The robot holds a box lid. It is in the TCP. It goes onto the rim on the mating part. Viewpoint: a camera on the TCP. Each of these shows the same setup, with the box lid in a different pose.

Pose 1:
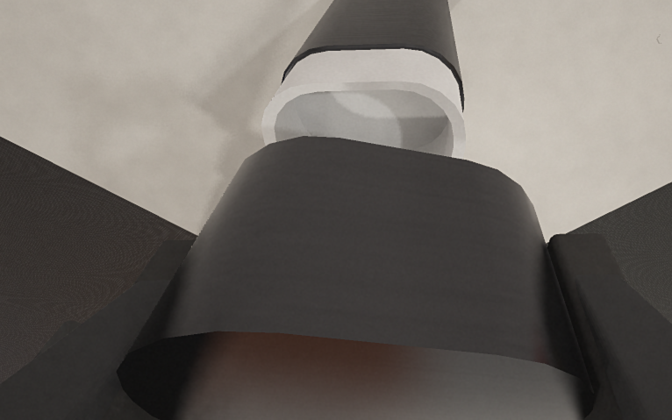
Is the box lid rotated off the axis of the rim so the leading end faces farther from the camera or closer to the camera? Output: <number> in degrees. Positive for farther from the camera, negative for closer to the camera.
-0.6
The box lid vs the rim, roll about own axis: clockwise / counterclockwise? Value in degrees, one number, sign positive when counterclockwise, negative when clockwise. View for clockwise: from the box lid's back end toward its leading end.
-14.1
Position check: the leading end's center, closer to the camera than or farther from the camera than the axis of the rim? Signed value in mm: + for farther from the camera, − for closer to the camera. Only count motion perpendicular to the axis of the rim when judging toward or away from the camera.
-2.1
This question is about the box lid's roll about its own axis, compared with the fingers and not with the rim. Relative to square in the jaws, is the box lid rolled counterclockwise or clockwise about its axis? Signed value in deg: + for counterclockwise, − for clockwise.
-14.1
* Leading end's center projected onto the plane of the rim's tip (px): (395, 142)
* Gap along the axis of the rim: 28.1 mm

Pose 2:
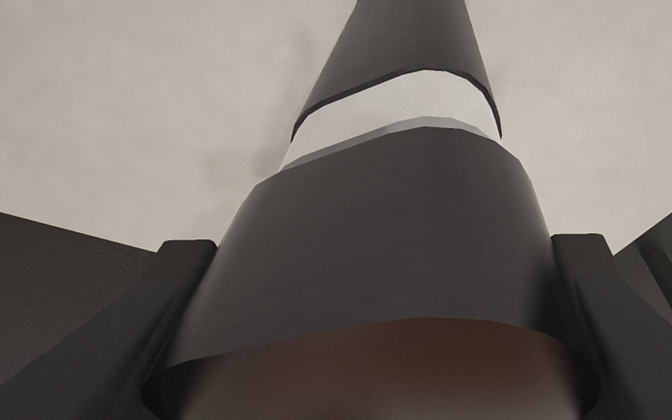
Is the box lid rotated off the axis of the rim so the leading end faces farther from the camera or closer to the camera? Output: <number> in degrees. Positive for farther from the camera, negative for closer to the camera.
0.2
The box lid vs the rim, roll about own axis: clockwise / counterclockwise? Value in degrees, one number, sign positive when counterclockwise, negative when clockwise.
0.0
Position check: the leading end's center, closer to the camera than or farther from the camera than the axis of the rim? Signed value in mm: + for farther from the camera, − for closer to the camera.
-0.7
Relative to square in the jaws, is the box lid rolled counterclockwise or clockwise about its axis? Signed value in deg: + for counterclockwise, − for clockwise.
20.9
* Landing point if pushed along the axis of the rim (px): (389, 198)
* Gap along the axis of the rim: 8.4 mm

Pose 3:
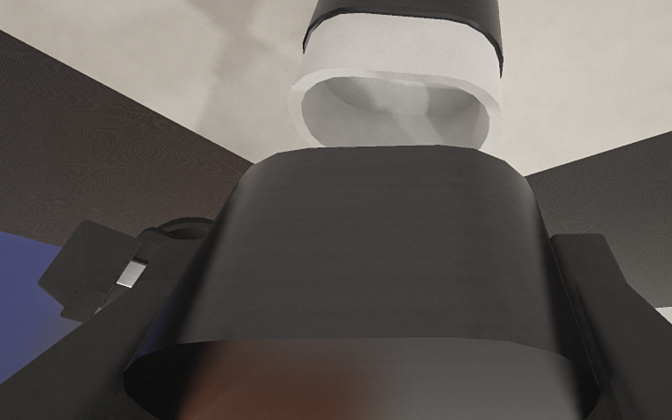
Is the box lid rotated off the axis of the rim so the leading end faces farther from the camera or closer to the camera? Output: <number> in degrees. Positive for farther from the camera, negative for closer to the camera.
17.1
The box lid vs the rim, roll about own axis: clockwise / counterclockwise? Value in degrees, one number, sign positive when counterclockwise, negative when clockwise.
5.4
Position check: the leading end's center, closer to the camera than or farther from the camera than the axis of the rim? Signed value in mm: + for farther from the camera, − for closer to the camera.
-3.3
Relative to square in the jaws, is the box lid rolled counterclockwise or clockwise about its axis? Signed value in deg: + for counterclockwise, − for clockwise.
0.0
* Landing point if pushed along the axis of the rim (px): (400, 118)
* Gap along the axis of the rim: 27.9 mm
